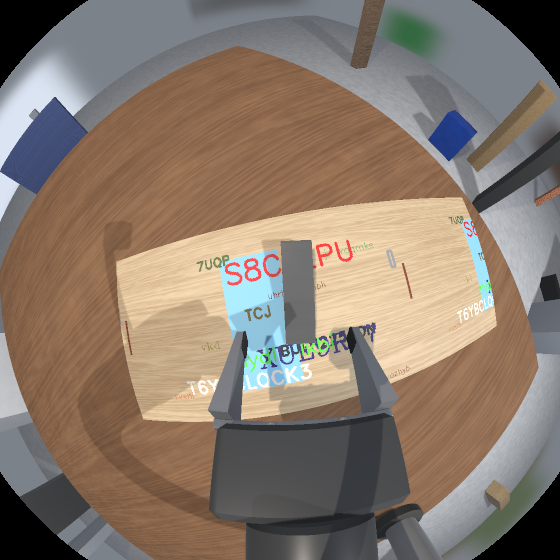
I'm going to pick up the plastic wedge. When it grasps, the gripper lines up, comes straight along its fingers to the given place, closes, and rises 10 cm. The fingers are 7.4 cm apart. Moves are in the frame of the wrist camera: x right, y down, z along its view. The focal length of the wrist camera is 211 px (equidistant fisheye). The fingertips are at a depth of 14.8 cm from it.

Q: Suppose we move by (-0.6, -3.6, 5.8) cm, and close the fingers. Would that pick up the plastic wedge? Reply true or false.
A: true

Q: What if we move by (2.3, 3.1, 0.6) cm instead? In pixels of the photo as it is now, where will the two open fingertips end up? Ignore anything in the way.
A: (279, 371) and (369, 364)
